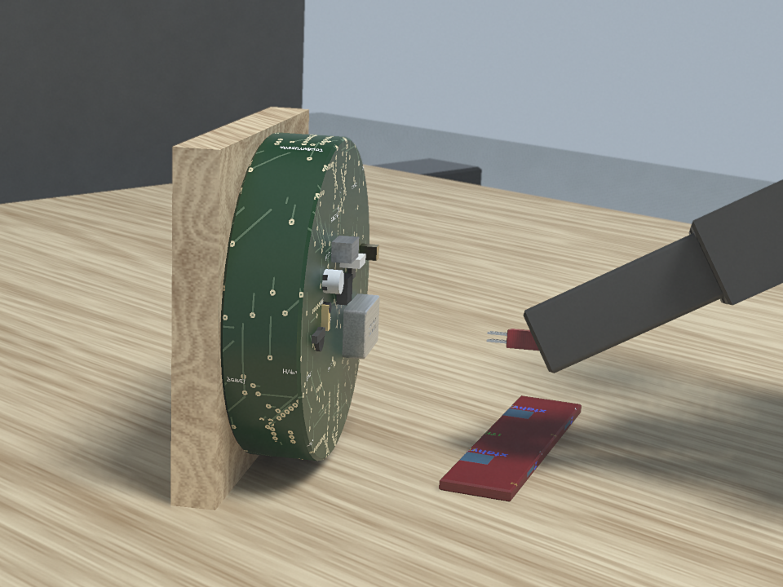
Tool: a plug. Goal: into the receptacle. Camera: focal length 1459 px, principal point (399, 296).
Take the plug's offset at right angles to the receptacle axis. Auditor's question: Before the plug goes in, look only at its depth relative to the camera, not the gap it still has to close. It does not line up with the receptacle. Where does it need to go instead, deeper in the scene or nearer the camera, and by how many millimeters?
Deeper in the scene, 3.3 mm

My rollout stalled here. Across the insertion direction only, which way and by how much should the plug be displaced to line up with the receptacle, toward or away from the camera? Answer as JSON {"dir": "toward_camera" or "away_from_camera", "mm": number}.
{"dir": "away_from_camera", "mm": 3.3}

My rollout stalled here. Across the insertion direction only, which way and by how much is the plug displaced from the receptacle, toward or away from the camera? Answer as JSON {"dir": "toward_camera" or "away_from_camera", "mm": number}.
{"dir": "toward_camera", "mm": 3.3}
